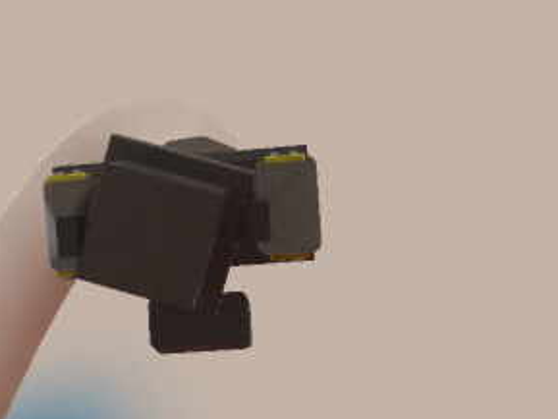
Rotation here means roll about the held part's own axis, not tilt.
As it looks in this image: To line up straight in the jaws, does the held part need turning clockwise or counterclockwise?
counterclockwise
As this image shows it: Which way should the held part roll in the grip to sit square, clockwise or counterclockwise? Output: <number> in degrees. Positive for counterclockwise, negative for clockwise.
20
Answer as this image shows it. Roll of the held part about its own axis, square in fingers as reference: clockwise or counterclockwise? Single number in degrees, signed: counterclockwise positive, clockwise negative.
-20
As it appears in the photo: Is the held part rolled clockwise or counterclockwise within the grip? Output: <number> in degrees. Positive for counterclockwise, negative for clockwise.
-20
